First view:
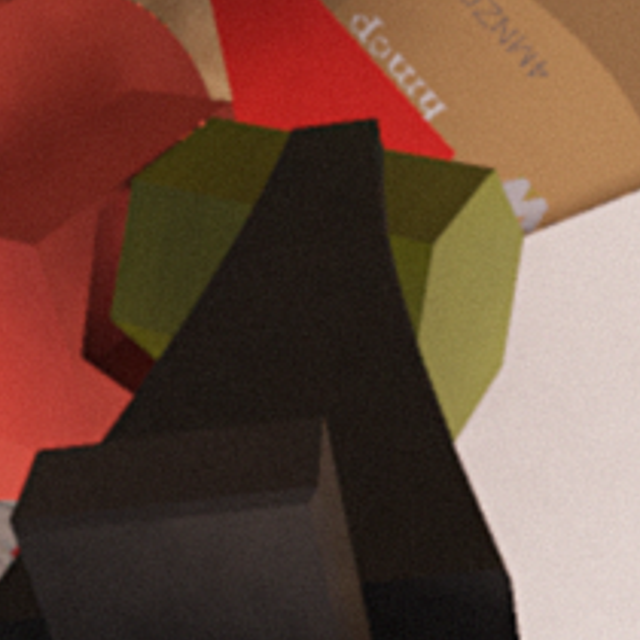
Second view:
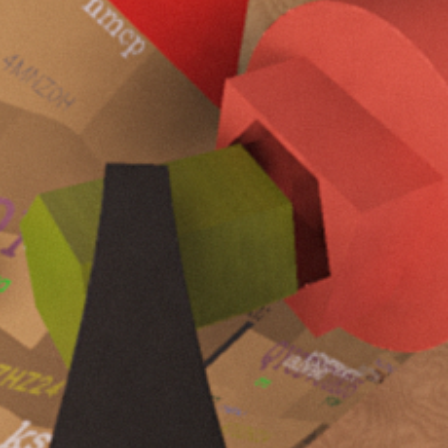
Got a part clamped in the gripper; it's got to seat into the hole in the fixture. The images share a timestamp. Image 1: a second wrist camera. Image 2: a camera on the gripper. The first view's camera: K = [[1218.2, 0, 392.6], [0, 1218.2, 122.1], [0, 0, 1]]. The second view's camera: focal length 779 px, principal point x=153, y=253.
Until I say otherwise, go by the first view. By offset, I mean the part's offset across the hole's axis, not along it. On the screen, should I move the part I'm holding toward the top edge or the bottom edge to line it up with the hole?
bottom
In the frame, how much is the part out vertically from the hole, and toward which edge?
5 mm, toward the top edge
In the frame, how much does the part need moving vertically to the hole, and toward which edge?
5 mm, toward the bottom edge
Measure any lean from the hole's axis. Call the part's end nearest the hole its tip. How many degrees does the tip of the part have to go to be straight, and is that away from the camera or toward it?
5°, away from the camera
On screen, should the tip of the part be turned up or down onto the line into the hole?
down
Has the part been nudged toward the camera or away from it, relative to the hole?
Toward it
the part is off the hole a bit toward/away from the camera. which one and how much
toward, 2 mm
